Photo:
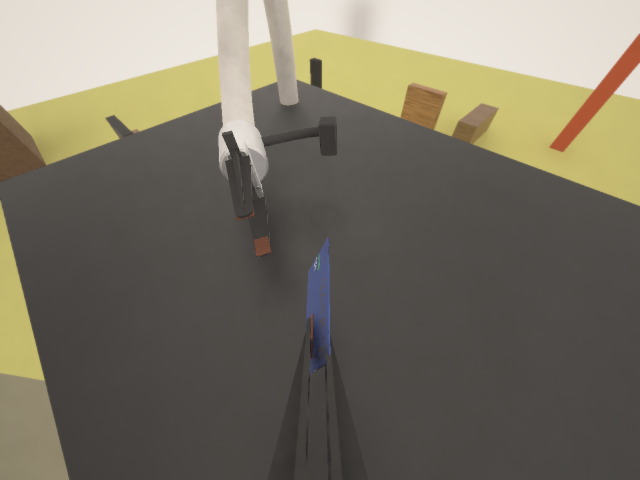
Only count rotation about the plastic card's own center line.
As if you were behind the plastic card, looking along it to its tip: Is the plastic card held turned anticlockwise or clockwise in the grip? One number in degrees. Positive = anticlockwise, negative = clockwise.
-17
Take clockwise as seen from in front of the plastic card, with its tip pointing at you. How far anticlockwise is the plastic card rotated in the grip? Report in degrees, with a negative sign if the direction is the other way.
17
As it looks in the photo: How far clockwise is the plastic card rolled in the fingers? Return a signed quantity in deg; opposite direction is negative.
17
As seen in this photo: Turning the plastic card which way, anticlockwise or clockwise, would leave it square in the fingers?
anticlockwise
